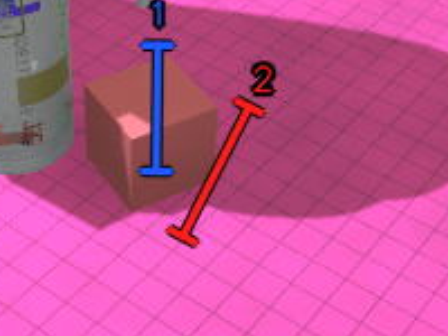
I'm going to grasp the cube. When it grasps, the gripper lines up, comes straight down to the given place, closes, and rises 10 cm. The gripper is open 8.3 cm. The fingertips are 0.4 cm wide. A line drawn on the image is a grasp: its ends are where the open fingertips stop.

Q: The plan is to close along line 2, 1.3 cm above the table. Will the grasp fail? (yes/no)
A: yes
